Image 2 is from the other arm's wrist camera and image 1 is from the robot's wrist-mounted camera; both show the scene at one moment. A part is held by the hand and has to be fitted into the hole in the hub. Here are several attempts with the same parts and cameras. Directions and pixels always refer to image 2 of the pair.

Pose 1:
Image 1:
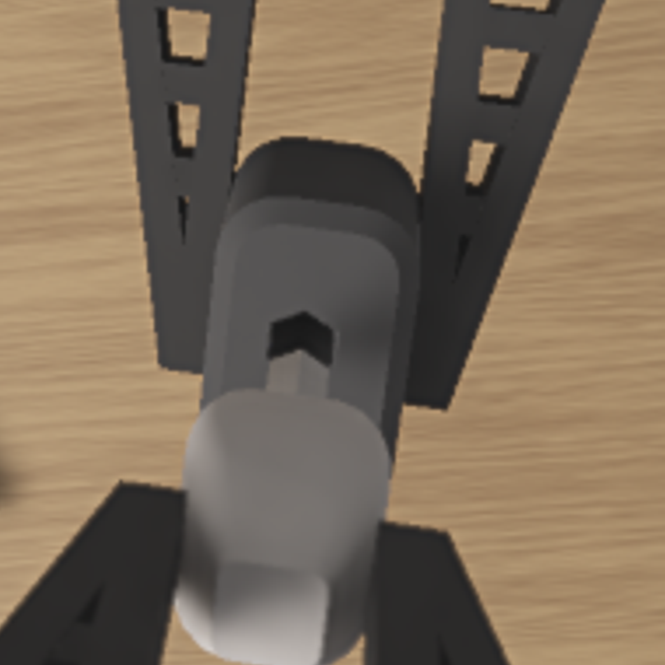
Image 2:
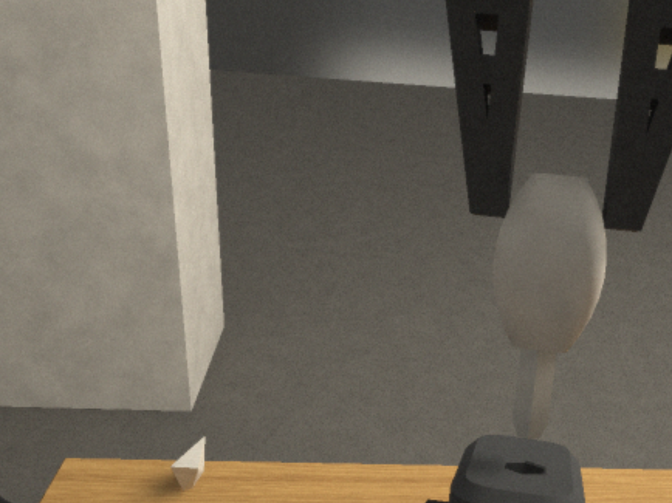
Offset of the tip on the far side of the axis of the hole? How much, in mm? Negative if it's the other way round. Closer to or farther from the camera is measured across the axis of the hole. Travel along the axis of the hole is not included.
0.0

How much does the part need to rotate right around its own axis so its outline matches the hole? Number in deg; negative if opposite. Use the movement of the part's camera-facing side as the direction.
0.0

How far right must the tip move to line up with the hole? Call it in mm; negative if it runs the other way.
0.0

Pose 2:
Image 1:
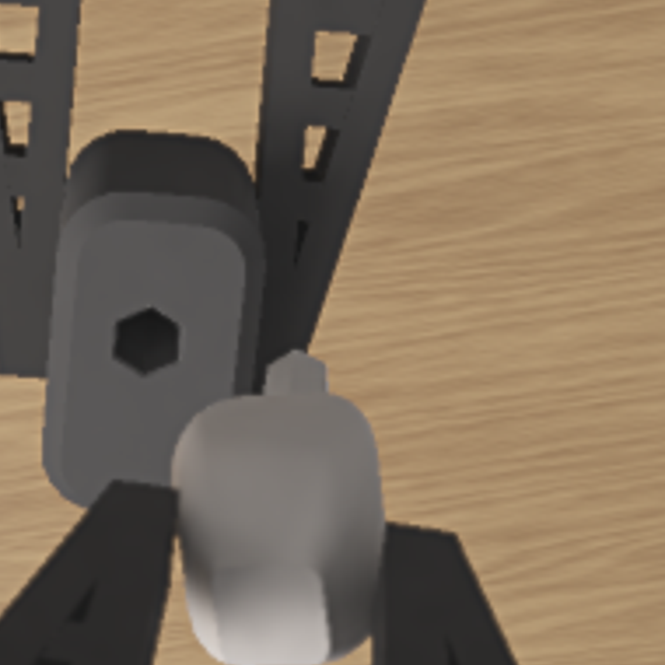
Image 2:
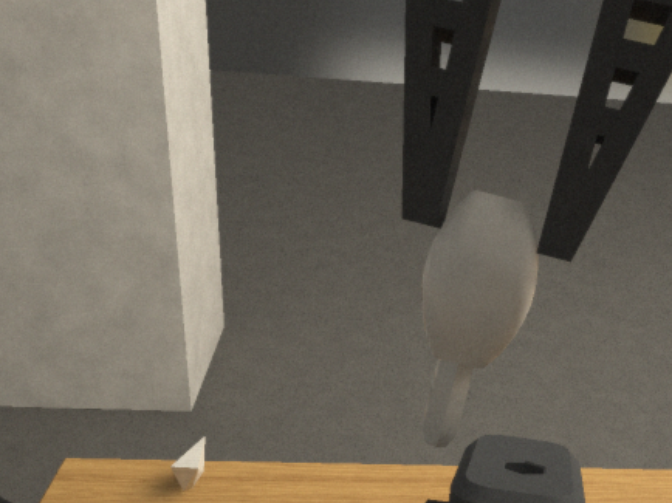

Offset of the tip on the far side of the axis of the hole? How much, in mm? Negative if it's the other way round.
+1.2

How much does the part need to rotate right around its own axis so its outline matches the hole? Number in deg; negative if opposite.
-12.4

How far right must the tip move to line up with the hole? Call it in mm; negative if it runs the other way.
+11.4

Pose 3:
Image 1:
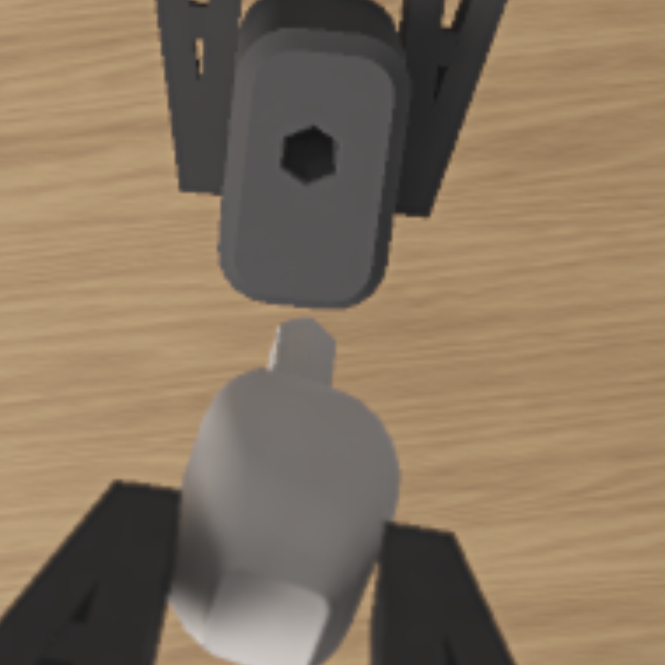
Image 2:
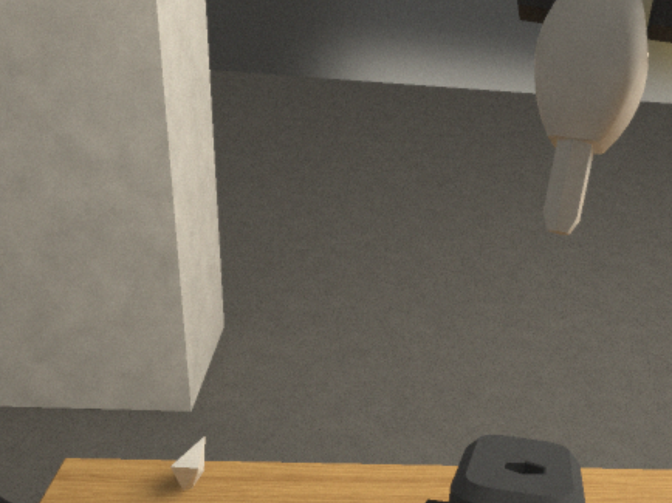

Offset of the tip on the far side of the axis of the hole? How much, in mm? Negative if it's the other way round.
+3.4

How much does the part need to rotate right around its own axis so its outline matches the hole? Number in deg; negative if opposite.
+10.8

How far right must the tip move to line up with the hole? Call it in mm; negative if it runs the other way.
-0.6
